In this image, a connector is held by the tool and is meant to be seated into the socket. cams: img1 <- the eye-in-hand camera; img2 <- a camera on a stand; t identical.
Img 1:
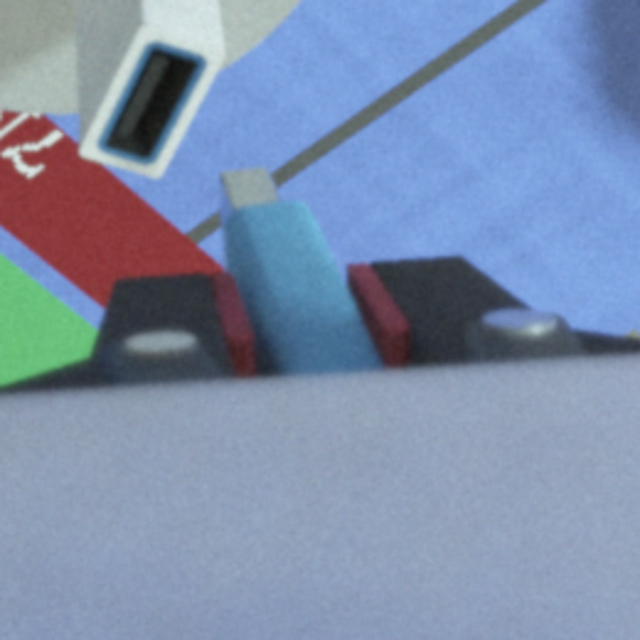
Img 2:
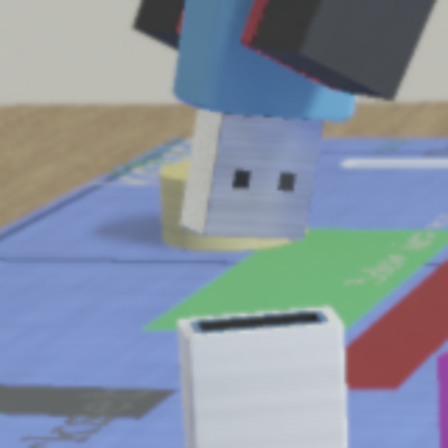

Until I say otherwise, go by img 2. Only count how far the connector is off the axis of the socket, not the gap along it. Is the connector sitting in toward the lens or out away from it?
in

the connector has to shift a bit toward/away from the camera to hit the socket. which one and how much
away, 10 mm

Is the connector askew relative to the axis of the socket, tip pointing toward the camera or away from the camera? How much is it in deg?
Toward, 1 degree

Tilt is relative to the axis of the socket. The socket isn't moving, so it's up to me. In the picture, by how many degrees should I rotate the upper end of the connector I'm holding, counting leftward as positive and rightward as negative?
12°

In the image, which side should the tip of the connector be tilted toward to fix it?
Right

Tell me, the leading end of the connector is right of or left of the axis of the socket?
Left

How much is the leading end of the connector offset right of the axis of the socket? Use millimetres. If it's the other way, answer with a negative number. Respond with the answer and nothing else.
-1

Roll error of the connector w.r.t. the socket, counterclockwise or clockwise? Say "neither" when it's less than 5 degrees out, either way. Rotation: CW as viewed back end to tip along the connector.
Counterclockwise
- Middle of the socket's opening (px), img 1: (151, 104)
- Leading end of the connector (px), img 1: (245, 225)
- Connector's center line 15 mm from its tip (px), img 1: (276, 308)
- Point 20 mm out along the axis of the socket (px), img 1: (163, 239)
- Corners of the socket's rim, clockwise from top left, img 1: (152, 46), (201, 61), (149, 160), (102, 146)
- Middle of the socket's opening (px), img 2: (259, 322)
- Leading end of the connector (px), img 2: (242, 233)
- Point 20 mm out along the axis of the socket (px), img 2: (248, 125)
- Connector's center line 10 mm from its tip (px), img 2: (258, 131)
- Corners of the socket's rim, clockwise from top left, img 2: (196, 322), (315, 312), (322, 322), (202, 332)
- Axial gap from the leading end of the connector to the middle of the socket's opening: 11 mm
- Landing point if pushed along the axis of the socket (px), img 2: (248, 345)
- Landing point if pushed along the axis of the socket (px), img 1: (234, 152)

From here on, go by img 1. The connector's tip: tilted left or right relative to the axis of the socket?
Left

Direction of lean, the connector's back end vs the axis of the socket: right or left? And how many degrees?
Right, 6 degrees
